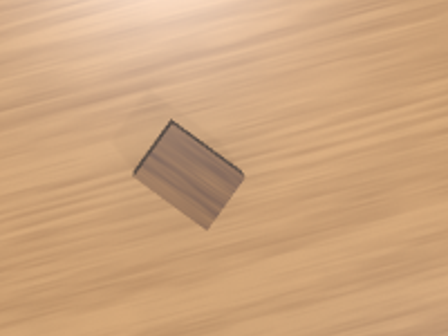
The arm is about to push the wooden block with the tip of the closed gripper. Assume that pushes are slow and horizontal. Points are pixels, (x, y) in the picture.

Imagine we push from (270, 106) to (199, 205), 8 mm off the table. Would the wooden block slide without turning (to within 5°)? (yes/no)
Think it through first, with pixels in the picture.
In the picture, it goes mostly down.
The center of mass is at (188, 173).
The push's line passes right of the center of mass.
Pushing down, right of the center of mass, turns it clockwise.
Answer: no
